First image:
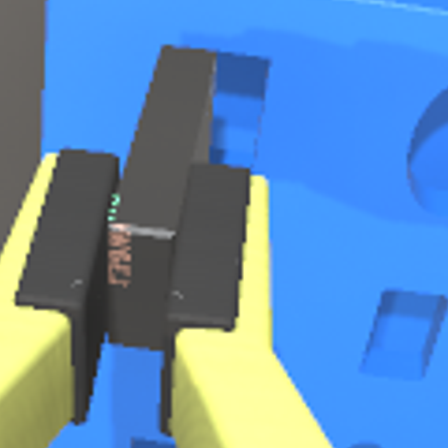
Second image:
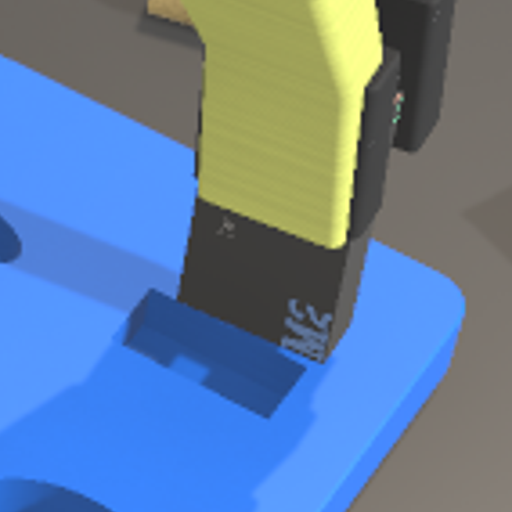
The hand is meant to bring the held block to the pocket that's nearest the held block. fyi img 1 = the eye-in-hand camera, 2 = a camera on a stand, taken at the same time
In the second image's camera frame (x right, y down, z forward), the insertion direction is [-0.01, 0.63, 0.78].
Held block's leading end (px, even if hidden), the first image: (186, 103)
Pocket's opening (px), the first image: (227, 116)
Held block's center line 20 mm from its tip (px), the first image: (166, 183)
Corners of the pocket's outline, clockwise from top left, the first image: (202, 48), (271, 58), (251, 179), (187, 169)
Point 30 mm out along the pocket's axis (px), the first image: (209, 236)
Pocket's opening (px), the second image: (208, 353)
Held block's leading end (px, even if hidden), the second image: (262, 315)
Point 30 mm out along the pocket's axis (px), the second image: (245, 194)
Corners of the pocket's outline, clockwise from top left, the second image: (150, 287), (307, 367), (268, 420), (110, 338)
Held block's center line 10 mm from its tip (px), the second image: (274, 260)
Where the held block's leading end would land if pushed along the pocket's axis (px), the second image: (258, 333)
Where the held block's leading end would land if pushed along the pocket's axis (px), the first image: (189, 90)
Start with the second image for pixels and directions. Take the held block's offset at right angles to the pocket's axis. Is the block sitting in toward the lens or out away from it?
out
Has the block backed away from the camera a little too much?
Yes
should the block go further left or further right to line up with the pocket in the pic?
further left
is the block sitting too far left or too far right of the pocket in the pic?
too far right
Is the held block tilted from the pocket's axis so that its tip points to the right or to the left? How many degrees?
1° right
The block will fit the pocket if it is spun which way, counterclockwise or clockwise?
clockwise
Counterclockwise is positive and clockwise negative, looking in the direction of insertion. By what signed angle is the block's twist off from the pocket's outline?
+3°
